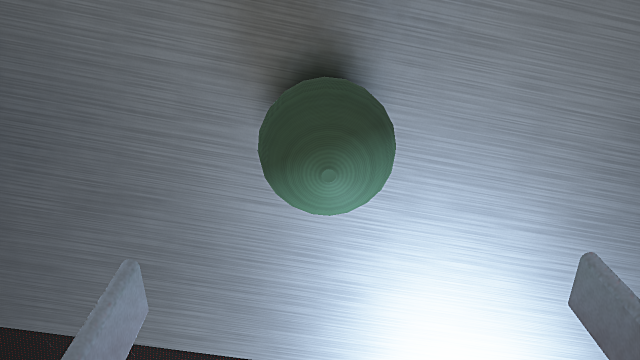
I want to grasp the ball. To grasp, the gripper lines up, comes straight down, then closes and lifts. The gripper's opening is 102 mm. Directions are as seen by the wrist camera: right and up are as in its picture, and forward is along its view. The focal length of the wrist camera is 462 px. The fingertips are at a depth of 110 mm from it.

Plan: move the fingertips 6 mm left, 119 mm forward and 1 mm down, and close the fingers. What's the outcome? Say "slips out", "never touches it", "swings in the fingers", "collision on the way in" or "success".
never touches it
